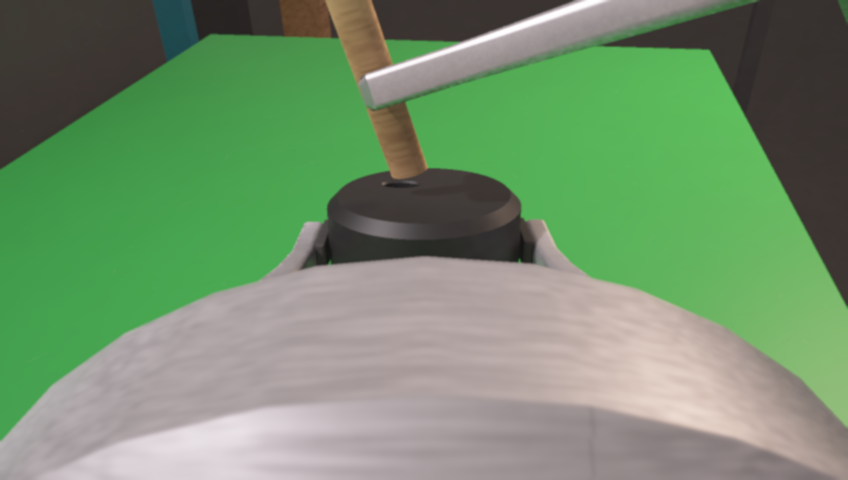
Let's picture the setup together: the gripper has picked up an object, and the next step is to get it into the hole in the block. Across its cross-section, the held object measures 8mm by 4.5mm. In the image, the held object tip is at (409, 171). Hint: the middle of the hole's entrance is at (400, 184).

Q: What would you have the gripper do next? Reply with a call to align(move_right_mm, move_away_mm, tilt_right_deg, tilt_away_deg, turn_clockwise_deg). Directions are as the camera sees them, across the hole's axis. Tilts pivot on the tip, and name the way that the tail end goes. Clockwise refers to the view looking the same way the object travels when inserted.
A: align(-2.0, 8.5, 16, 14, 1)
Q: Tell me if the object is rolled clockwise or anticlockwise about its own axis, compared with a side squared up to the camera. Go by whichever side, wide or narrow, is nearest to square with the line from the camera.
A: clockwise
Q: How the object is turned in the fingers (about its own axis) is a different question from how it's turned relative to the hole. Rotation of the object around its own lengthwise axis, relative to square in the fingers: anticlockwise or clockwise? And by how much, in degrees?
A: 3.7° clockwise
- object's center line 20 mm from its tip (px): (379, 87)
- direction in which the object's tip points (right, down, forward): [0.28, 0.77, 0.57]
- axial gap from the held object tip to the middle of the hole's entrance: 5.4 mm
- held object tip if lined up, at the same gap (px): (400, 161)
